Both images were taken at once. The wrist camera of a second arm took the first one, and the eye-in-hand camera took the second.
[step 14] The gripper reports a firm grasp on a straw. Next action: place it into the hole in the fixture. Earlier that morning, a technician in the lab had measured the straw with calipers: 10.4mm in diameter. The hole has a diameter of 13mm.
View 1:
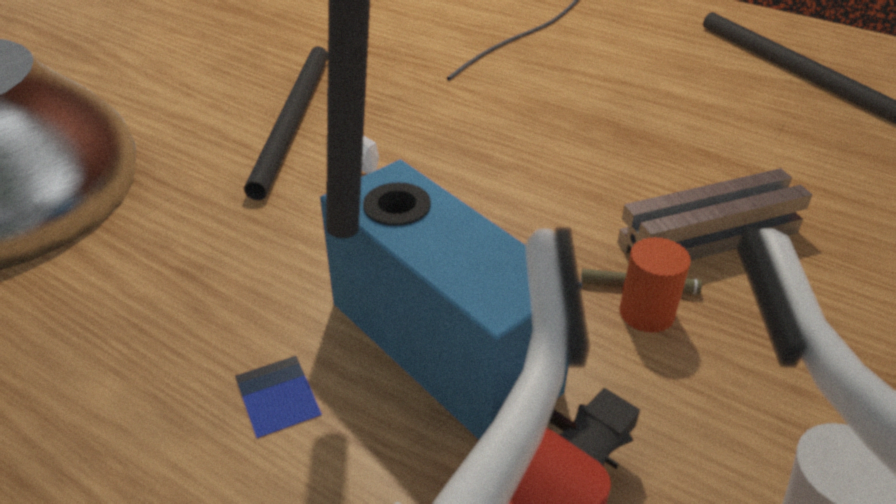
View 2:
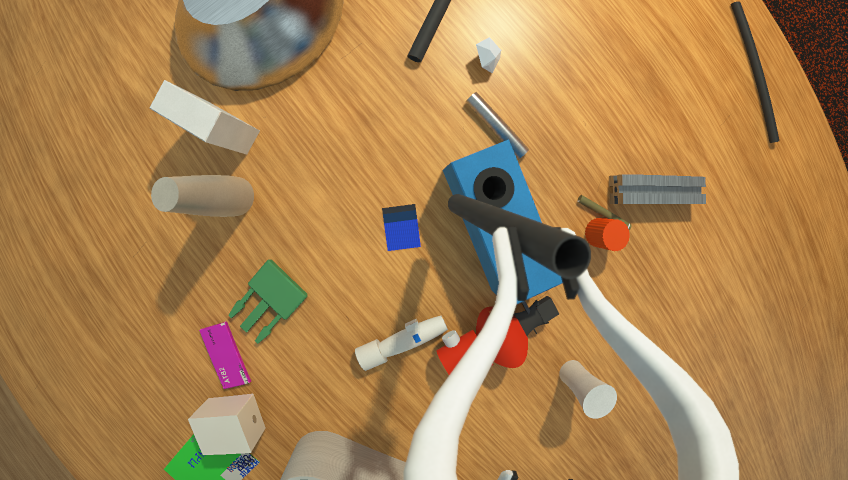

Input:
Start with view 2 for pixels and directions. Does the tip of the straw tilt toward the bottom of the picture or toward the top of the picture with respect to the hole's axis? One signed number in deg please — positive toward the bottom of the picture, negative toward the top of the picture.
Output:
-5

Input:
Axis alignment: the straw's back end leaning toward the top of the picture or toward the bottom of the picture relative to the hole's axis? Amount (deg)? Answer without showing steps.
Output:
5° down

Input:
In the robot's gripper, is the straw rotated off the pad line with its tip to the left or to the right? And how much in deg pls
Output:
7° left

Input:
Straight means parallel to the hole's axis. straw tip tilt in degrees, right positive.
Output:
-5

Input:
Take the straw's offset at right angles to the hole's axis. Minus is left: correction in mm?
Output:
20 mm

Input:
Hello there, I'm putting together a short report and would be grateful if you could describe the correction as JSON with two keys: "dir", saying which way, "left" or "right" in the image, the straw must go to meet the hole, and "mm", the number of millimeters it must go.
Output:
{"dir": "right", "mm": 20}

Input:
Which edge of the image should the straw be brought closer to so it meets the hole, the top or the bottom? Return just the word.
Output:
top

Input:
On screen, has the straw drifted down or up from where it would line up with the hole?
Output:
Down
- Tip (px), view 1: [342, 227]
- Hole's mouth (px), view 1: [396, 201]
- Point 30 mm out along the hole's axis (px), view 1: [393, 123]
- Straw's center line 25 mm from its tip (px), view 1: [344, 164]
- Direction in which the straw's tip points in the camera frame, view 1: [-0.12, 0.71, 0.69]
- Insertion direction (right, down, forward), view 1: [0.00, 0.76, 0.65]
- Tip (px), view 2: [457, 203]
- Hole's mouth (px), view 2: [494, 187]
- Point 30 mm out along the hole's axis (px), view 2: [507, 185]
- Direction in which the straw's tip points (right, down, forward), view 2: [-0.13, -0.18, 0.98]
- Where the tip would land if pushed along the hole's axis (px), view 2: [457, 203]
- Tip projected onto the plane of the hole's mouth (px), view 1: [342, 229]
